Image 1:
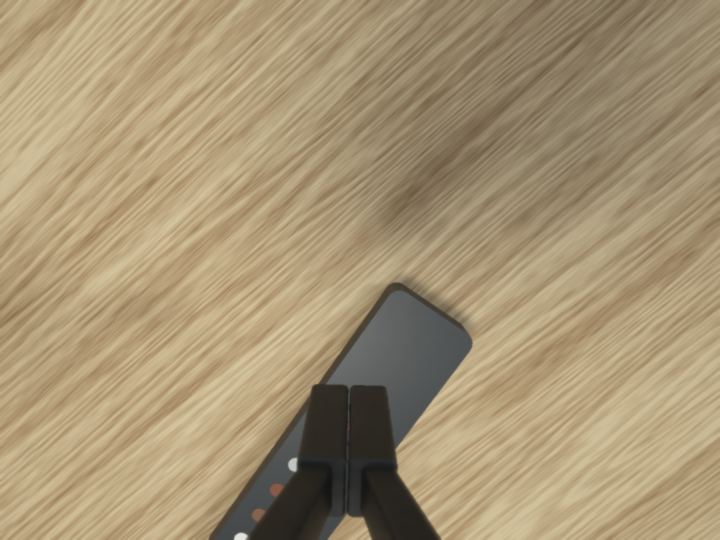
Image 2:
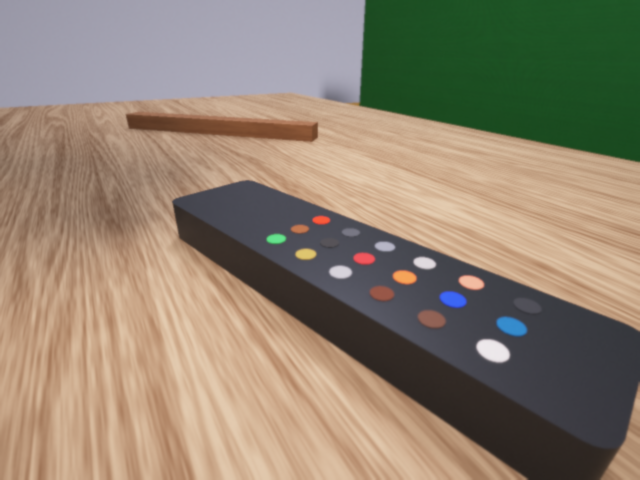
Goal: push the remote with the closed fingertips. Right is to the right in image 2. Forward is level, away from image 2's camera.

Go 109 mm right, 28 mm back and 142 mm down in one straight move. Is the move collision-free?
No.
